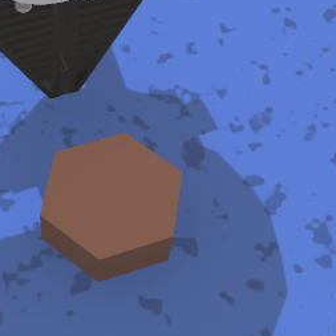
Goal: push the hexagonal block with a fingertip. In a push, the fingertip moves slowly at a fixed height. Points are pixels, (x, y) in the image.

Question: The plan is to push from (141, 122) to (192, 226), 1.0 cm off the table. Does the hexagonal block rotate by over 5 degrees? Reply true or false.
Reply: true
